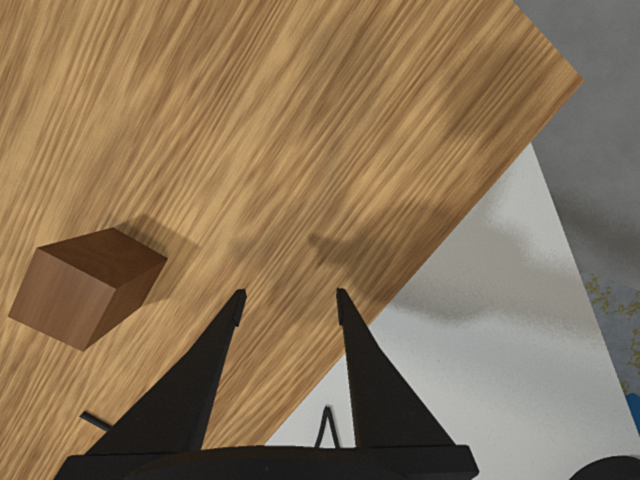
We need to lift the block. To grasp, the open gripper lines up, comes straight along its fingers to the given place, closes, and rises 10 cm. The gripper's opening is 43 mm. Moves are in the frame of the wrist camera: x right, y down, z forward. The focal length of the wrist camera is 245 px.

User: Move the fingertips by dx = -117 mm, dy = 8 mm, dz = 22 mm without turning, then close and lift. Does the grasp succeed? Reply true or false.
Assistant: false
